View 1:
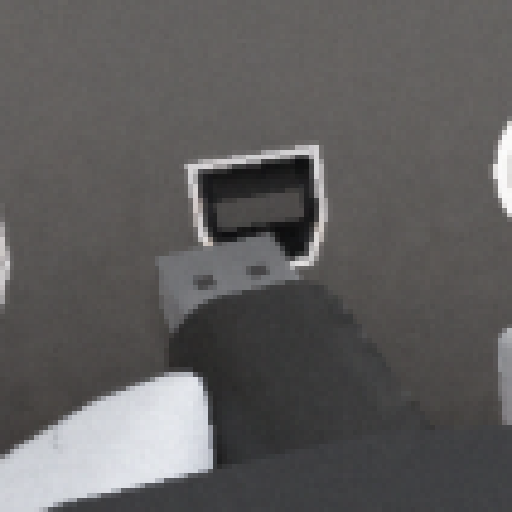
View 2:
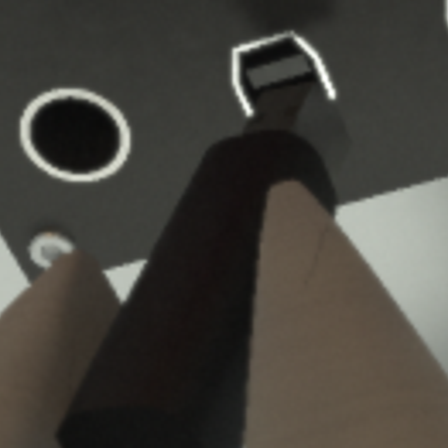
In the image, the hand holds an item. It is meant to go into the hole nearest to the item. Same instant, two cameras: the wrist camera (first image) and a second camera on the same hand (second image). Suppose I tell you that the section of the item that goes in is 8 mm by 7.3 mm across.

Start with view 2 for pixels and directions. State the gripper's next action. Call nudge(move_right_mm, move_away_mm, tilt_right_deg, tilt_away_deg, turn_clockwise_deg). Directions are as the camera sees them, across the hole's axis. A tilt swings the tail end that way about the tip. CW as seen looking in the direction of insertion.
nudge(-2.9, 2.9, 11, 0, 0)
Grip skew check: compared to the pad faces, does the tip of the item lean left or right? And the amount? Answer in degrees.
Right, 13°
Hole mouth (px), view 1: [260, 213]
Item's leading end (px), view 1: [219, 293]
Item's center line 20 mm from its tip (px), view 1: [296, 426]
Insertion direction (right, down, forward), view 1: [-0.11, -0.44, 0.89]
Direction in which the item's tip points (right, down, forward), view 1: [-0.28, -0.48, 0.83]
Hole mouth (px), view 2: [277, 75]
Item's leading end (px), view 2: [302, 117]
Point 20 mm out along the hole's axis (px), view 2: [263, 185]
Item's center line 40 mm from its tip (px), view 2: [179, 377]
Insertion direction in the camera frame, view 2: [0.07, -0.59, 0.81]
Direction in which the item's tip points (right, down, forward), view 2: [0.25, -0.55, 0.80]
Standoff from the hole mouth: 11.9 mm
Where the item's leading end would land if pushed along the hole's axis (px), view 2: [308, 54]
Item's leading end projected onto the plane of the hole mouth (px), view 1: [210, 237]
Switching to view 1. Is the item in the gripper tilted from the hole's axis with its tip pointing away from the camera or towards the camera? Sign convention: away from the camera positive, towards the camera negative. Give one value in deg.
-6
